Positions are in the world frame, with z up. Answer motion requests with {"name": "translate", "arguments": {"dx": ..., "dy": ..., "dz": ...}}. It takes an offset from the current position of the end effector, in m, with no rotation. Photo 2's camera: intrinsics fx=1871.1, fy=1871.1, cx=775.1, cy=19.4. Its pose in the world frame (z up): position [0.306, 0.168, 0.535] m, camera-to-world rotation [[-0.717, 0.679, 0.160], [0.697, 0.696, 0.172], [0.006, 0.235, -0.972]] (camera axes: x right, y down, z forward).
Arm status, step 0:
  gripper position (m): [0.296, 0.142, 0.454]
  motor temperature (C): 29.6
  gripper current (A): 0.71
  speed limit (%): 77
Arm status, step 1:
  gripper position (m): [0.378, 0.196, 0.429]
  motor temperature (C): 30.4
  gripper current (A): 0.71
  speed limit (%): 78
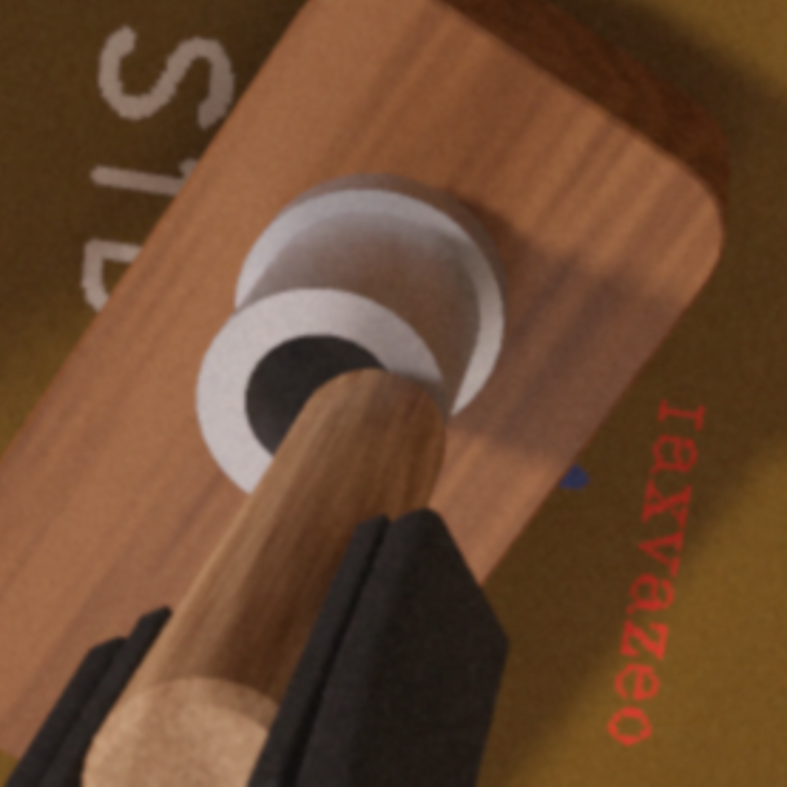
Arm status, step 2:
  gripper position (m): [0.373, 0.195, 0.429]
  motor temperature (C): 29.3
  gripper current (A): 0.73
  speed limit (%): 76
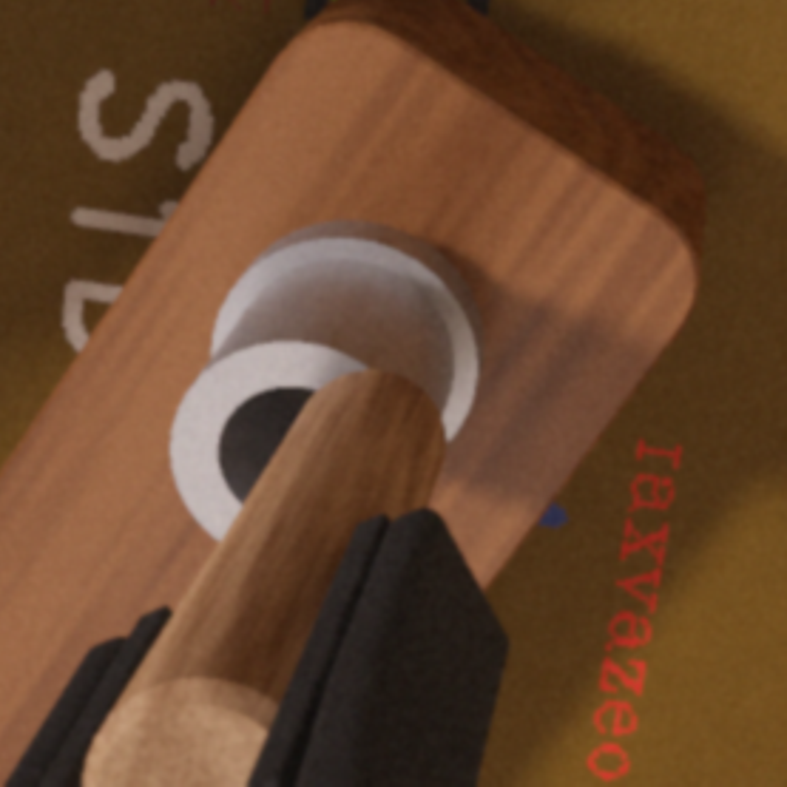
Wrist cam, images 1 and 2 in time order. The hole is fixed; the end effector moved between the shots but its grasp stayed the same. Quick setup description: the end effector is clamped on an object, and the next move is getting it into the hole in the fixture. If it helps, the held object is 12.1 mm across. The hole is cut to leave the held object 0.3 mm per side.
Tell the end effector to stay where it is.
{"name": "translate", "arguments": {"dx": 0.000, "dy": 0.000, "dz": 0.000}}

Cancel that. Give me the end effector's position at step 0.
[0.296, 0.142, 0.454]
